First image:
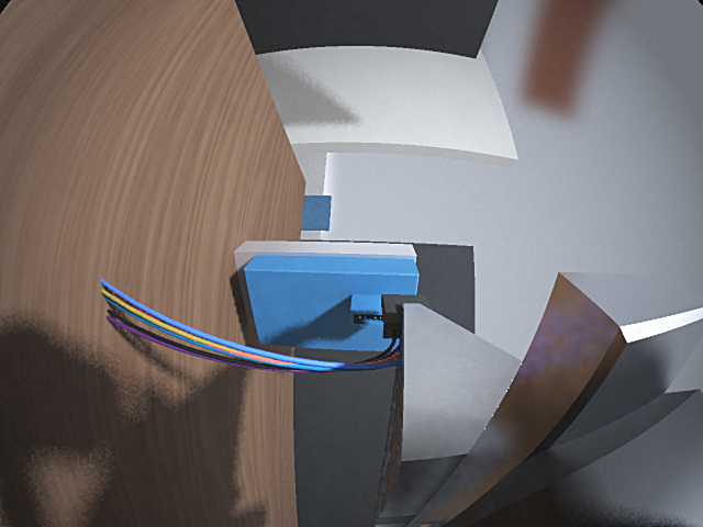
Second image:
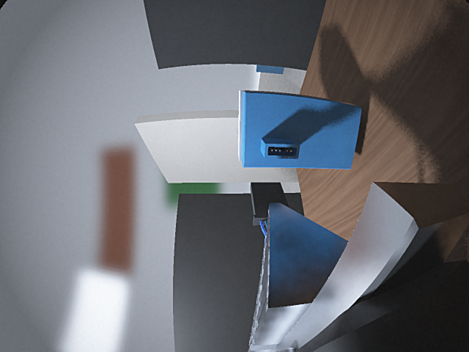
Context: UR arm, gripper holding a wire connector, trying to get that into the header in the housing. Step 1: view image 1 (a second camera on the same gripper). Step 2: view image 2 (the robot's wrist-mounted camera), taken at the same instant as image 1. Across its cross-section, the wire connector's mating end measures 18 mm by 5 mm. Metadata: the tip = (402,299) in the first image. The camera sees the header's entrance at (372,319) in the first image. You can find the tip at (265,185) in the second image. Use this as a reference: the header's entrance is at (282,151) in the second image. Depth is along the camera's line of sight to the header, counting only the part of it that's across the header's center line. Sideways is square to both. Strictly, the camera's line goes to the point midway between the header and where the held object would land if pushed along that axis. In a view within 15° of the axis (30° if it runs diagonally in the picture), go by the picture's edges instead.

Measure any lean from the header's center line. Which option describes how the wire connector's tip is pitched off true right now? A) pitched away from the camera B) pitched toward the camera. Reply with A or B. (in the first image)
A
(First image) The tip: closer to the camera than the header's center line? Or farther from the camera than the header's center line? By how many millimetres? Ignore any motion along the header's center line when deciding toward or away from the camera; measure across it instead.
Closer, 15.9 mm
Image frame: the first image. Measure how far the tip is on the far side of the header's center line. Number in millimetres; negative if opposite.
-15.9
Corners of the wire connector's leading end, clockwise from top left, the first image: (381,293), (424,294), (423,305), (380,305)
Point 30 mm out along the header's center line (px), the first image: (373,364)
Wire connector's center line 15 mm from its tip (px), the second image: (269,202)
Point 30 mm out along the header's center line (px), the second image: (299,170)
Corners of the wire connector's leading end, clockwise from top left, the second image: (250,181), (280,181), (279,188), (250,188)
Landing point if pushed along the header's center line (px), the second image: (262,177)
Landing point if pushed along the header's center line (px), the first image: (400,287)
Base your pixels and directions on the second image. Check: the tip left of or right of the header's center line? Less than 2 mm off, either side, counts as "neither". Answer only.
Left
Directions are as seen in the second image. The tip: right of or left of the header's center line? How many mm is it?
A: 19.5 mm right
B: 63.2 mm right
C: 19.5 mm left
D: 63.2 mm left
C
